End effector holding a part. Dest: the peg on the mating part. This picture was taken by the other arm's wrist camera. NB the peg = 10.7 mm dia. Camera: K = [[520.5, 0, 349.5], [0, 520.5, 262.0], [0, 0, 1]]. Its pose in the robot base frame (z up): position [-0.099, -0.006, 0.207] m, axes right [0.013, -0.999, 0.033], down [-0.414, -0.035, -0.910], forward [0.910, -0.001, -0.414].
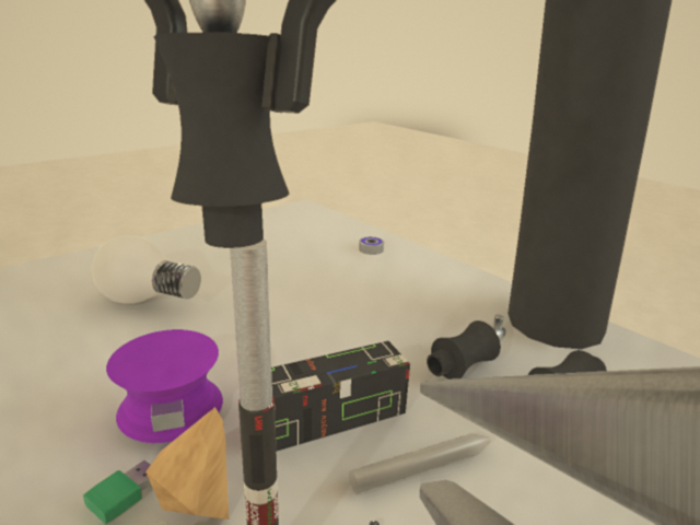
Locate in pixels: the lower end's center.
(234, 240)
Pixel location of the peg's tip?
(248, 242)
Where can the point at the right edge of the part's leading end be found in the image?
(263, 238)
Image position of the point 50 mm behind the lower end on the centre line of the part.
(219, 29)
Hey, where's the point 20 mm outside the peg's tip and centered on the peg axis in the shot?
(244, 175)
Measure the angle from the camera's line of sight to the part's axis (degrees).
75°
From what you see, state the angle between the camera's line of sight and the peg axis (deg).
68°
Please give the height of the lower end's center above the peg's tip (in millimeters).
7.1 mm
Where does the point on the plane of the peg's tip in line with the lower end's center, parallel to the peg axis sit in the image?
(236, 265)
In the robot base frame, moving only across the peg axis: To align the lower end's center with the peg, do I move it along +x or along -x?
+x
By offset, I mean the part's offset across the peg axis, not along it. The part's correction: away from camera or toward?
Away from the camera.
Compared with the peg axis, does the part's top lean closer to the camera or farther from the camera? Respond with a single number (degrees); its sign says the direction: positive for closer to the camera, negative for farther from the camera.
-7
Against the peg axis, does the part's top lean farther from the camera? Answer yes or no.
yes
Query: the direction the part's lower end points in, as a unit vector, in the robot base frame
[-0.11, -0.03, -0.99]
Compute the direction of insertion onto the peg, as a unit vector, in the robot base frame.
[0.00, 0.00, -1.00]
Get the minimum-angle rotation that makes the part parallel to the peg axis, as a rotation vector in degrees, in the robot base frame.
[2, -6, 0]
